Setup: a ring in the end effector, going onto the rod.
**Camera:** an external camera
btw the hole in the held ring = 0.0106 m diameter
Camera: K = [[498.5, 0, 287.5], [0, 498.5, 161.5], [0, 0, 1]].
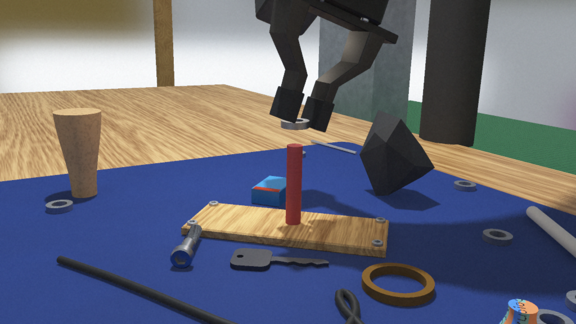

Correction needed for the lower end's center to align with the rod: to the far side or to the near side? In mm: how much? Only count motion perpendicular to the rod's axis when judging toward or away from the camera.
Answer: Can't tell exactly from this view: somewhere between 2.0 mm to the near side and 10.0 mm to the far side. I'd look again from closer, or from another side.

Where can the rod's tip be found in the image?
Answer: [294, 145]

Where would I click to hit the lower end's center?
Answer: [295, 127]

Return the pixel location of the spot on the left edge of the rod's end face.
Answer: [287, 145]

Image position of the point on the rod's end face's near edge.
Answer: [294, 147]

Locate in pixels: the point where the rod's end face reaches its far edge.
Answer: [294, 143]

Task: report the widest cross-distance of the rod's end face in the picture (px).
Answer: 16 px

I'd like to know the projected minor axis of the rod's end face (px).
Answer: 4 px

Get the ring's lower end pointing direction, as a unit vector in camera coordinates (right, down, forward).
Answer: [-0.02, 0.97, 0.25]

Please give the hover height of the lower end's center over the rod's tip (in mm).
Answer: 11.6 mm

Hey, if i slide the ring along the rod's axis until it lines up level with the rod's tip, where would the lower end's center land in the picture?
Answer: [294, 145]
